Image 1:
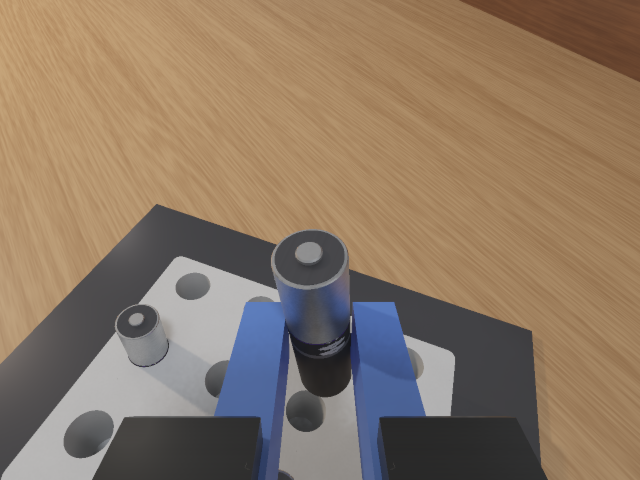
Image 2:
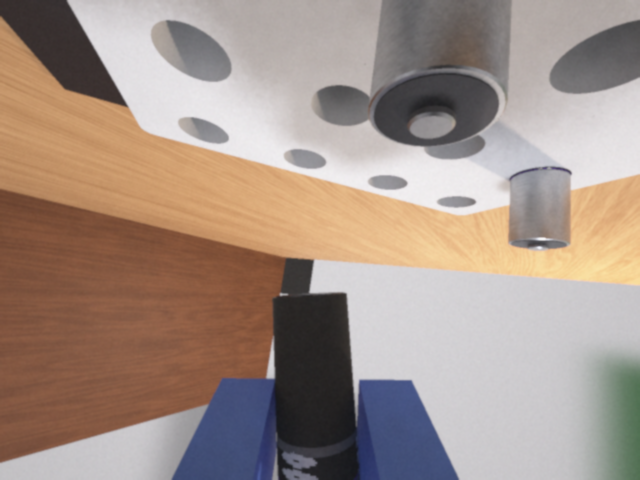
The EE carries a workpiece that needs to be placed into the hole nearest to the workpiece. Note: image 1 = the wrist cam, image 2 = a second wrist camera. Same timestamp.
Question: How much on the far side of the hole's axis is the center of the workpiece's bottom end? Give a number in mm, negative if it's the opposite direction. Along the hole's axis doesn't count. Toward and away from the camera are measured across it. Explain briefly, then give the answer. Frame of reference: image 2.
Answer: Image 2: tip at (309, 293), hole at (342, 107)
Image 1: tip at (325, 371), hole at (306, 410)
Let g be the gap along the axis, d the offset away from image 2's camera, and s the offset to the right in image 2
s ≈ -1.2 mm
In image 2 it looks 32.9 mm out along the axis: 0.82 g + 0.57 d + 0.01 s = 32.9
In image 1 it looks 10.9 mm out along the axis: 0.34 g + 0.91 d - 0.24 s = 10.9
Solving: g = 43.3 mm, d = -4.5 mm
Final answer: -4.5

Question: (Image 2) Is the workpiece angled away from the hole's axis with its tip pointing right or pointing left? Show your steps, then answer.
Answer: Tip at (309, 293)
20 mm back along its center line: (315, 406)
If it were straight, that would be at (293, 404)
The difference has a component of 22.0 px right
At about 5.52 px/mm, that's 22.0 / 5.52 = 4.0 mm
Its rear end leans asin(4.0 / 20) = 12° that way, so its tip points left
Final answer: Left
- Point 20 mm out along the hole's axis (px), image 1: (312, 388)
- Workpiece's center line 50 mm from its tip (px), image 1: (309, 255)
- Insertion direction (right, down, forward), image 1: [-0.13, 0.67, 0.73]
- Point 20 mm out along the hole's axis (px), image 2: (330, 189)
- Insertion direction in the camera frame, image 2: [0.14, -0.98, 0.16]
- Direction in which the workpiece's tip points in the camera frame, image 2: [-0.06, -0.98, 0.16]
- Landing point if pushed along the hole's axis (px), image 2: (338, 94)
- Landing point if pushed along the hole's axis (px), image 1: (308, 423)

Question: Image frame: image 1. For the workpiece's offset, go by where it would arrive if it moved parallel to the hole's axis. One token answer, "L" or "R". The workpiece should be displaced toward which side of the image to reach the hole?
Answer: L

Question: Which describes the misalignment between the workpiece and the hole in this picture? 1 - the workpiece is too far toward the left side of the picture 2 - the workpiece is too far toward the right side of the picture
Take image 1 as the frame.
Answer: 2
